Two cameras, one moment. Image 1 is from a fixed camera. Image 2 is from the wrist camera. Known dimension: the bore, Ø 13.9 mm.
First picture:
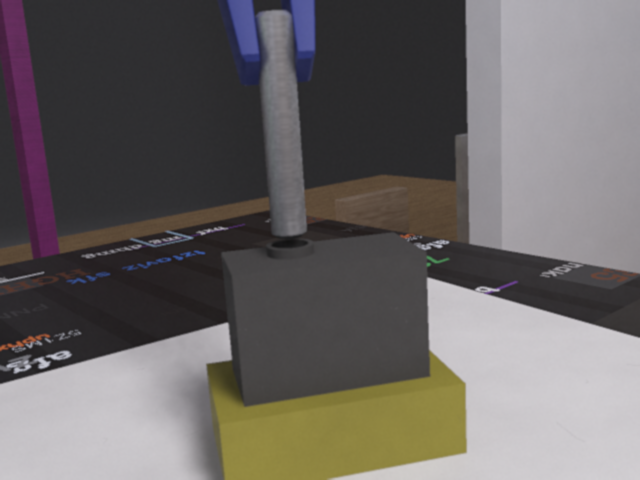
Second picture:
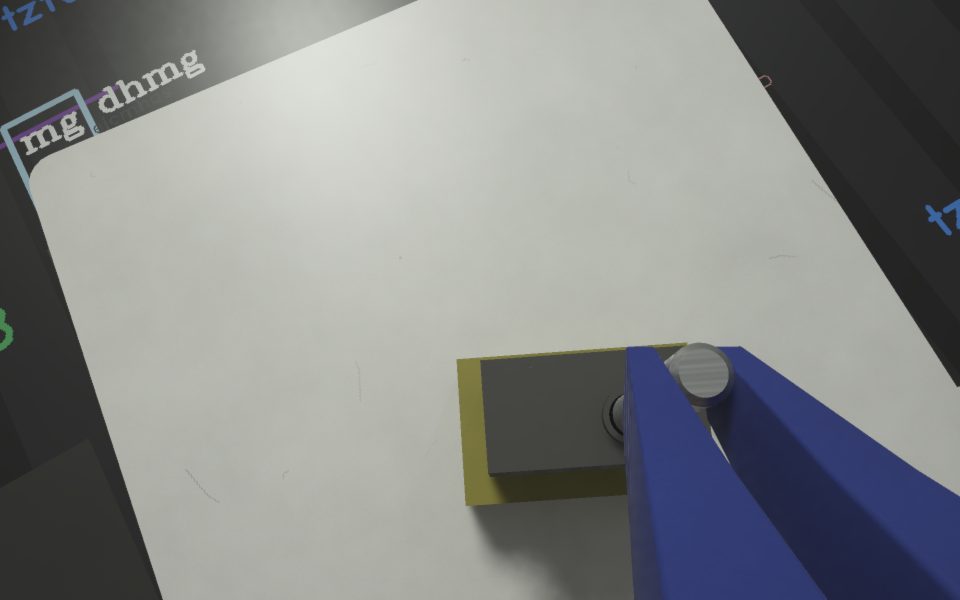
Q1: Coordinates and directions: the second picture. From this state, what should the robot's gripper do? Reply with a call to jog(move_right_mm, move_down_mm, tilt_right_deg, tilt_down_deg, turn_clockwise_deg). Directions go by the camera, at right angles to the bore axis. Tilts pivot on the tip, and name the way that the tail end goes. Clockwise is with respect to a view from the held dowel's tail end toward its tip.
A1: jog(0.1, -0.2, 0, 0, 0)
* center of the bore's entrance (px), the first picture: [289, 244]
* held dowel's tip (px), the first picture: [289, 236]
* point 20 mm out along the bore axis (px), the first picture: [285, 190]
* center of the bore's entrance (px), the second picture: [632, 415]
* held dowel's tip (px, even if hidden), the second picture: [633, 414]
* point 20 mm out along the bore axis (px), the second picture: [644, 407]
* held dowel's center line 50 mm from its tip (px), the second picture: [670, 392]
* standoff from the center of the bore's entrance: 3.0 mm
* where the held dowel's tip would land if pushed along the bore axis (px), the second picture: [631, 415]
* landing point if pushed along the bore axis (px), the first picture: [290, 243]
